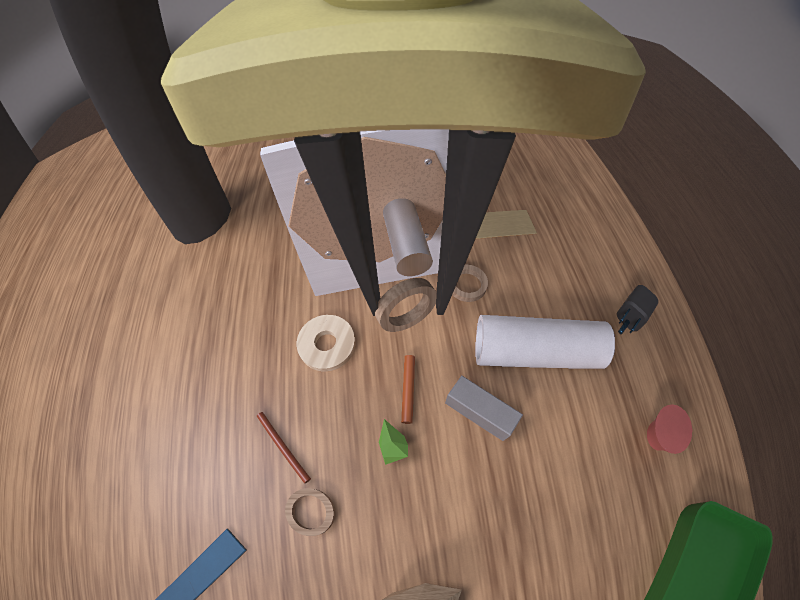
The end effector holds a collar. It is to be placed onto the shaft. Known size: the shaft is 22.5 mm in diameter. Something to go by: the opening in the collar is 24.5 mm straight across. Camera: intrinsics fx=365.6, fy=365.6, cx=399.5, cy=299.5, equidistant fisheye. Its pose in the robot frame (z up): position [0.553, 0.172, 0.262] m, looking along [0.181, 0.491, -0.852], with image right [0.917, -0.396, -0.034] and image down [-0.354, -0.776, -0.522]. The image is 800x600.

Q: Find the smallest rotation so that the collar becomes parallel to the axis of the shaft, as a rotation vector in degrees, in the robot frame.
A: [4, -1, -16]

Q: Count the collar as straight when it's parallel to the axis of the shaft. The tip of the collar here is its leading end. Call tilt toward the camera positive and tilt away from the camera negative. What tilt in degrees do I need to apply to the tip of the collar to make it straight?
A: +2°

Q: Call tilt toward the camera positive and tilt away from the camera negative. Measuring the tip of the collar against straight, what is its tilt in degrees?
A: -2°

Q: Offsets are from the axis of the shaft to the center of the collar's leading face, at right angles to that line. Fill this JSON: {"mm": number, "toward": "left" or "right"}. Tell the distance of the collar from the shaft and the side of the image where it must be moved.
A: {"mm": 11.4, "toward": "right"}

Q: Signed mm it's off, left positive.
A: 11.4 mm

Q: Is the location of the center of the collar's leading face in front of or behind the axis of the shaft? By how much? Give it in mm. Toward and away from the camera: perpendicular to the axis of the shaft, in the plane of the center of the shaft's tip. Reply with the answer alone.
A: 10.4 mm in front

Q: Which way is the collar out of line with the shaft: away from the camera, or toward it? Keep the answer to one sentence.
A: It is out of line toward the camera.

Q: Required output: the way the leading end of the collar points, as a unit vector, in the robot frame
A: [-0.08, 0.99, -0.08]

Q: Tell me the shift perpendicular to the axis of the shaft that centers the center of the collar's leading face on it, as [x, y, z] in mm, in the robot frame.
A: [12.5, -2.6, -8.8]

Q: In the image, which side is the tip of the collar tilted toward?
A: Left

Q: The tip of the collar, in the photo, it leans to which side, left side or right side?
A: left

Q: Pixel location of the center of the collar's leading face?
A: (403, 301)

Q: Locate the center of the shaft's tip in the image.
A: (414, 265)

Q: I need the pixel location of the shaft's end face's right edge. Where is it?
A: (432, 260)

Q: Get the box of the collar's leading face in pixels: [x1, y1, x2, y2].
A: [374, 277, 430, 322]

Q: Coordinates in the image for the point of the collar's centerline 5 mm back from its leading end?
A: (407, 307)

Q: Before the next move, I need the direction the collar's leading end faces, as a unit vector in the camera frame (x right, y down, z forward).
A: [-0.46, -0.70, 0.54]

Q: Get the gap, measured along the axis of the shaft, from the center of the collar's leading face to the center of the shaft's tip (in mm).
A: 28.6

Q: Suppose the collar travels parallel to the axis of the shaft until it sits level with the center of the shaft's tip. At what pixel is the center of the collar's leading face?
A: (393, 260)

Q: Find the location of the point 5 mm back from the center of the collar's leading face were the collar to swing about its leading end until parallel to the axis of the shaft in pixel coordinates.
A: (405, 309)
